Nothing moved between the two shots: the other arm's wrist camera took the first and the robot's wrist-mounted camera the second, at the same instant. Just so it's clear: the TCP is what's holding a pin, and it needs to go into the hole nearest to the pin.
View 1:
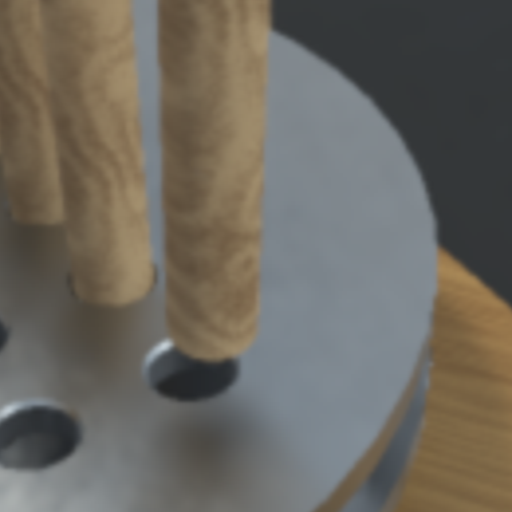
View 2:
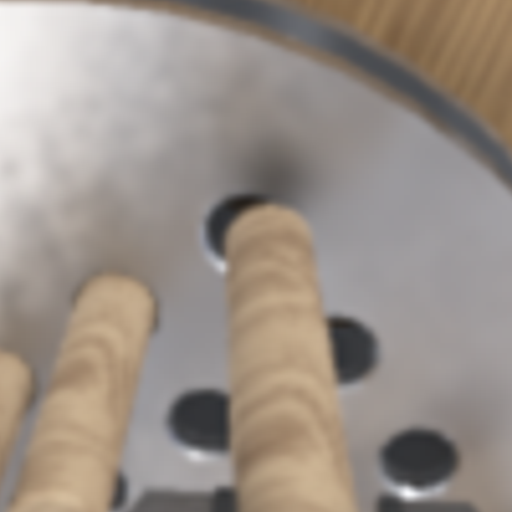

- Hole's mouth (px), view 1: (191, 367)
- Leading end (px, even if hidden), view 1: (212, 331)
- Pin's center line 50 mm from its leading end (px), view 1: (213, 24)
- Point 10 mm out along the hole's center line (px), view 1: (187, 314)
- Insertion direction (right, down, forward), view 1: [-0.01, 0.68, 0.74]
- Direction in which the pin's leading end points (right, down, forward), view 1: [-0.06, 0.61, 0.79]
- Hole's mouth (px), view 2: (246, 234)
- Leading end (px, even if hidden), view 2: (268, 243)
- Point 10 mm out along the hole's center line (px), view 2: (241, 265)
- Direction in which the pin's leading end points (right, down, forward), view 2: [-0.13, -0.45, 0.88]
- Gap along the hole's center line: 10.3 mm
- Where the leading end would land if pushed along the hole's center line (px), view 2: (272, 212)
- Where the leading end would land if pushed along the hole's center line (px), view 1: (215, 386)

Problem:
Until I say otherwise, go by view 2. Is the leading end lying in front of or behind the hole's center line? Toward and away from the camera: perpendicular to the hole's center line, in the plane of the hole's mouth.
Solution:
In front

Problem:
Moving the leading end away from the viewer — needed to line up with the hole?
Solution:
Yes

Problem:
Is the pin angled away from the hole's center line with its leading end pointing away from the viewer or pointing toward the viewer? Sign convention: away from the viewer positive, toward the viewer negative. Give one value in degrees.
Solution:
3

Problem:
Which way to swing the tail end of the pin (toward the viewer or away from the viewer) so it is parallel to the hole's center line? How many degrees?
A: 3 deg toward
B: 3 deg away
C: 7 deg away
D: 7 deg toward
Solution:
B

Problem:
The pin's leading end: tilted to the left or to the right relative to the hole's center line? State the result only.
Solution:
Left

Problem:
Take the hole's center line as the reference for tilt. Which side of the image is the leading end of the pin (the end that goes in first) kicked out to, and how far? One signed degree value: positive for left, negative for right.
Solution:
5°
